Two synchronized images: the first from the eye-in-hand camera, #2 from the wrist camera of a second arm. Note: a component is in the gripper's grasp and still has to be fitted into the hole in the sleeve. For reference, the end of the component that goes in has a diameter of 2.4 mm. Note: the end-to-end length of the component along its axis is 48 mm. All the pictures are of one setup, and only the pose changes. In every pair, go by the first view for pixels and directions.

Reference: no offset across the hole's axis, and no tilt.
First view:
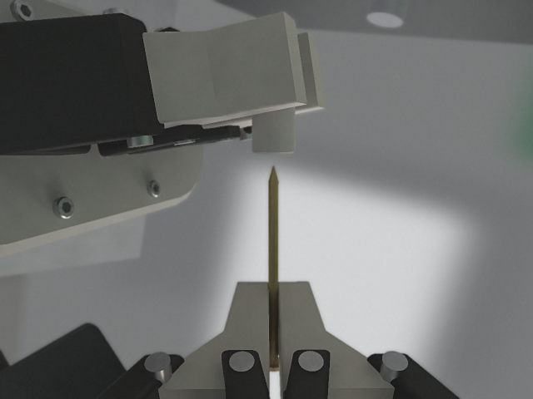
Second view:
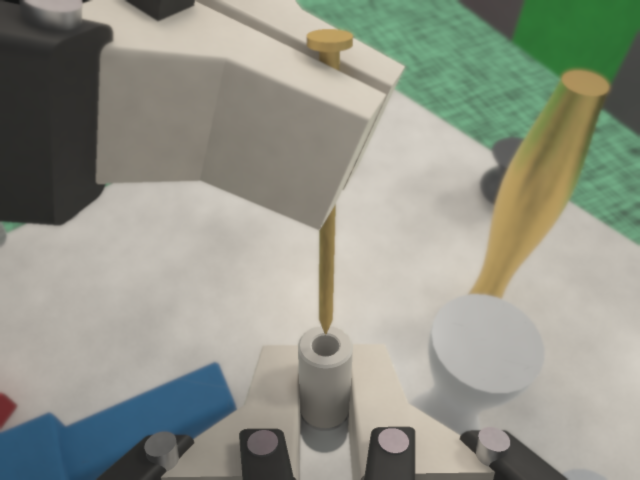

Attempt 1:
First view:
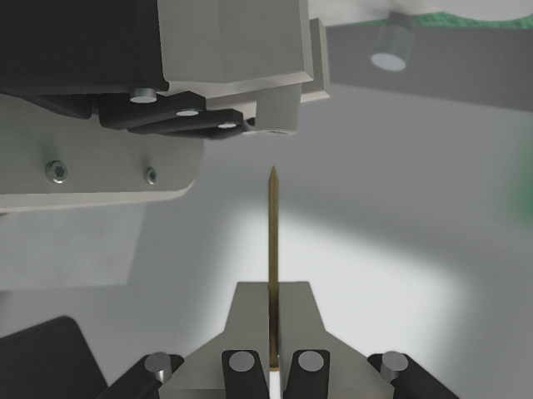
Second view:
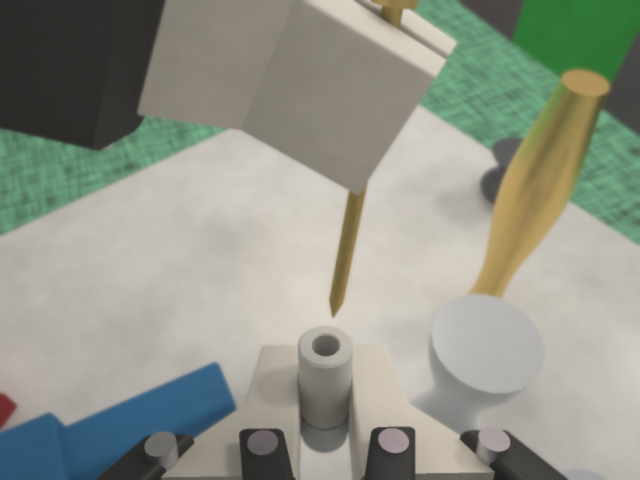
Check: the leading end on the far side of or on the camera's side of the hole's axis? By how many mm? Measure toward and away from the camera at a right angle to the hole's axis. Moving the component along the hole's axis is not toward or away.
1.2 mm to the far side
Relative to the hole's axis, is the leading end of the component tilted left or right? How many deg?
4° left

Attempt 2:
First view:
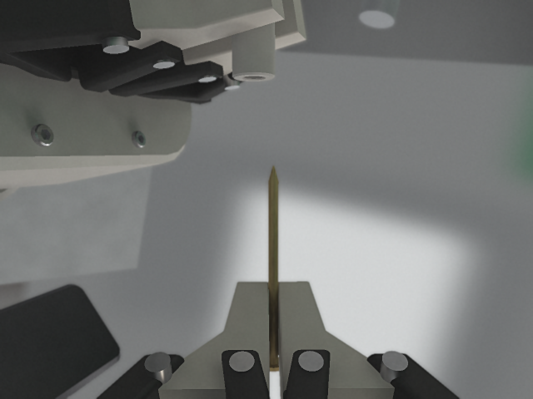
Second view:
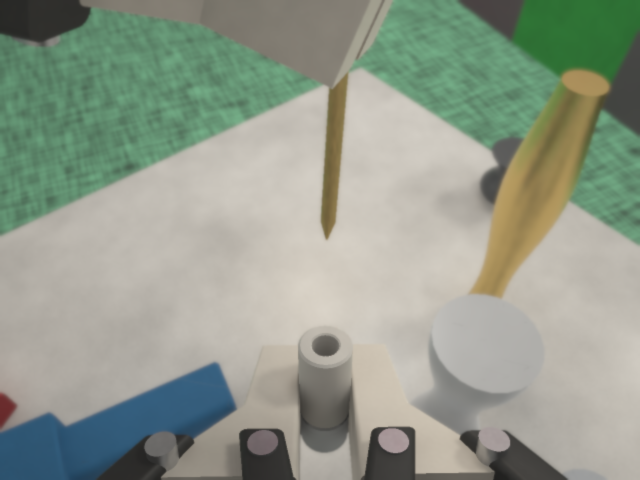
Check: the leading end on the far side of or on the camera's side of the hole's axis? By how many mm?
1.4 mm to the camera's side
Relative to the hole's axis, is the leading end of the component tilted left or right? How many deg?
0°

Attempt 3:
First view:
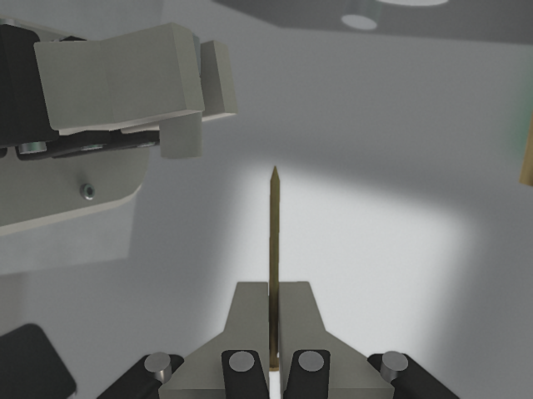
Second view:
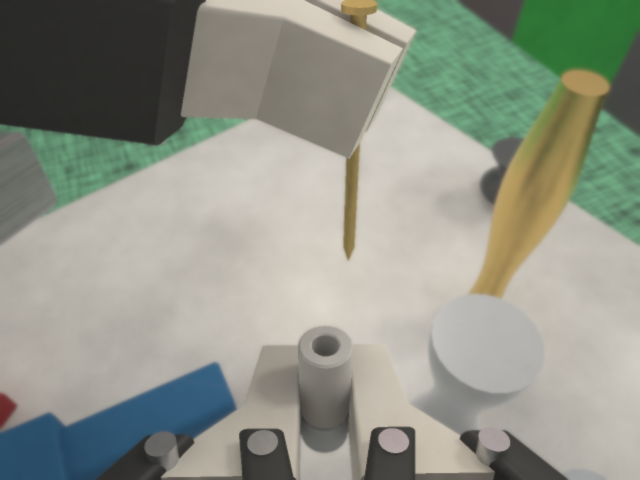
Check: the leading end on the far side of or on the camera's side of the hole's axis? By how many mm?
4.3 mm to the camera's side
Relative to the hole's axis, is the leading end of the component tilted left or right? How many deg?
1° right

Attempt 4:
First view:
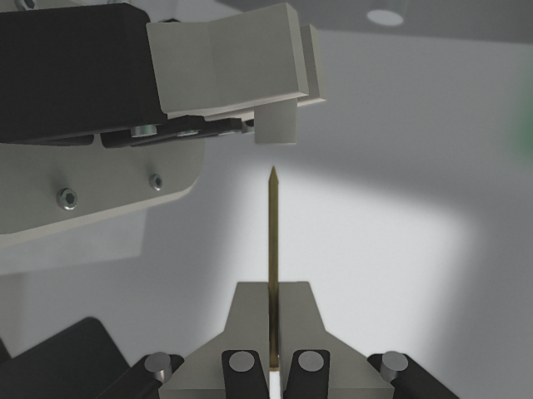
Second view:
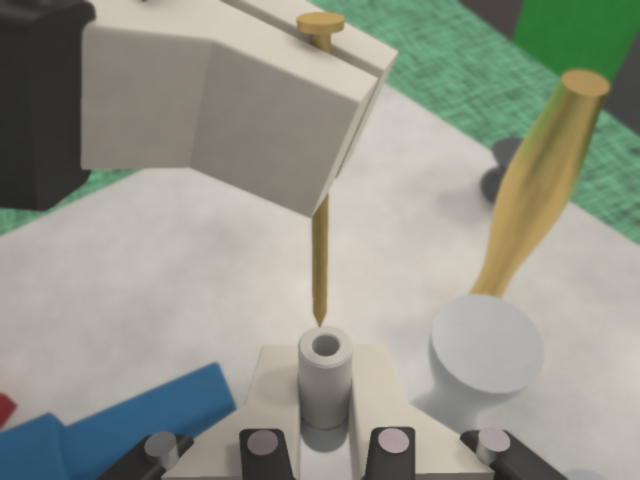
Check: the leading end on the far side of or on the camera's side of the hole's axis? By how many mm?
0.9 mm to the camera's side
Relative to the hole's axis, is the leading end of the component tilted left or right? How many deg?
0°

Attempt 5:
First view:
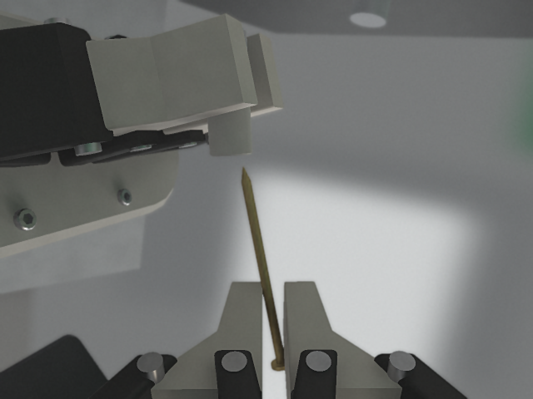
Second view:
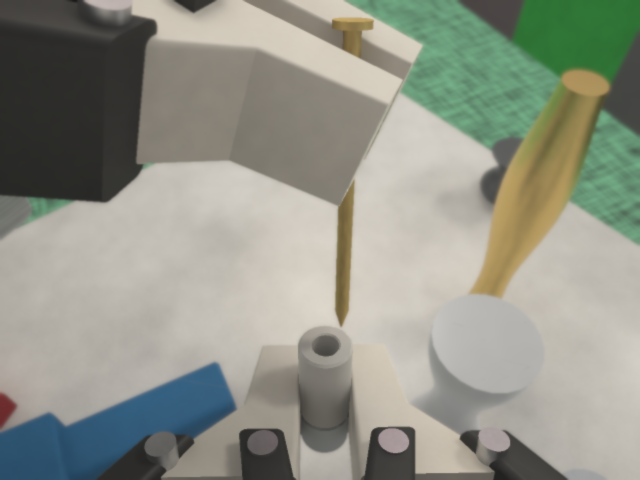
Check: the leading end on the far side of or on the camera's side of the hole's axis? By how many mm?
1.8 mm to the far side
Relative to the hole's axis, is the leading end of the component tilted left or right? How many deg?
8° left
